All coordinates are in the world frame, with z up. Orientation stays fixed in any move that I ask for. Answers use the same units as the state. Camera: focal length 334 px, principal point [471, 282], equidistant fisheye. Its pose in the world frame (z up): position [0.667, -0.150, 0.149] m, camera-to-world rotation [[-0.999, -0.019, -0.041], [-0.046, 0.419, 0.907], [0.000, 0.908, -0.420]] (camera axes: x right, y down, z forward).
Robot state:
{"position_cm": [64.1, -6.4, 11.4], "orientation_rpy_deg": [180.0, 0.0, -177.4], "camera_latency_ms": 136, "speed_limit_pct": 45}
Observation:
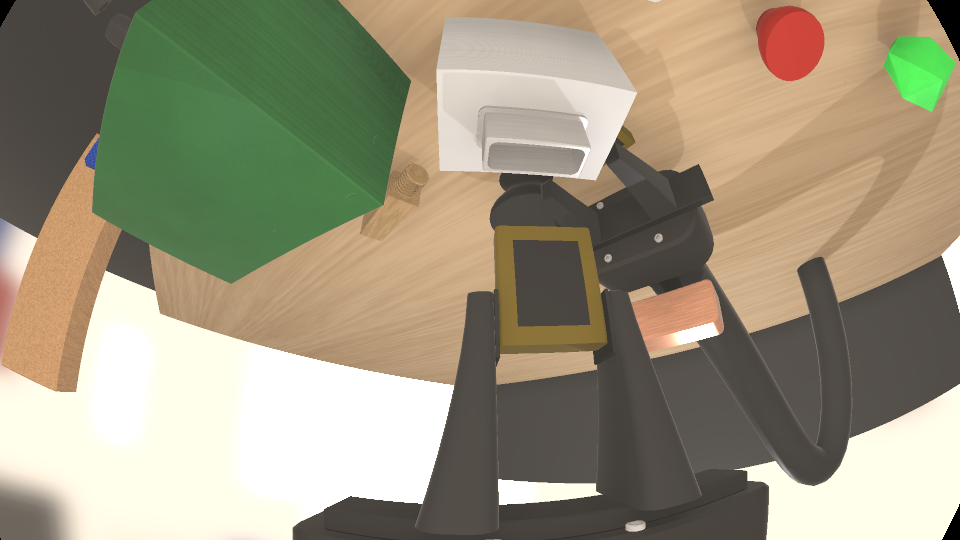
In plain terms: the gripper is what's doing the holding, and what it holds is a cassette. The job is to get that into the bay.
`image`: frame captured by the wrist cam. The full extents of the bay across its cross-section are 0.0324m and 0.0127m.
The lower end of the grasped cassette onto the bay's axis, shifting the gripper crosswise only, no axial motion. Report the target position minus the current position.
[0.0, -0.8, 0.0]
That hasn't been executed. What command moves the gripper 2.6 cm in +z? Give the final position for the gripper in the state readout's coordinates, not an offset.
[64.1, -6.4, 14.0]
